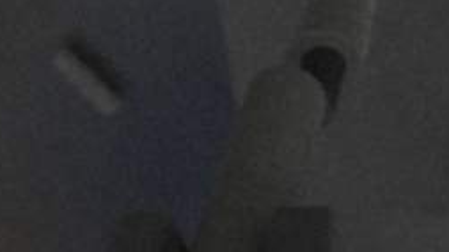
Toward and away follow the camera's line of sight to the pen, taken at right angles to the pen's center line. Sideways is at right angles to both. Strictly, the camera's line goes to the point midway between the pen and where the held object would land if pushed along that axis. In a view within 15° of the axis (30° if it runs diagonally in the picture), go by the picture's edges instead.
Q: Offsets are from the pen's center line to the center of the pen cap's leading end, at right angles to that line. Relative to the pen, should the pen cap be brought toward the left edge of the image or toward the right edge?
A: It should be brought toward the right edge.
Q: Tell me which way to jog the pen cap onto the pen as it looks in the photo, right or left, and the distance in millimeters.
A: Right, 4.3 millimeters
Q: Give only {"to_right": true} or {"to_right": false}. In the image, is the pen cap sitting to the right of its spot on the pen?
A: {"to_right": false}
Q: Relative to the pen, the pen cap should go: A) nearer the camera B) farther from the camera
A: B
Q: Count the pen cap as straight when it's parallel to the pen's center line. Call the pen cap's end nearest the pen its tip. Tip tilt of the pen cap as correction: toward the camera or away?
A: As correction, the tip should be tilted 3° away from the camera.
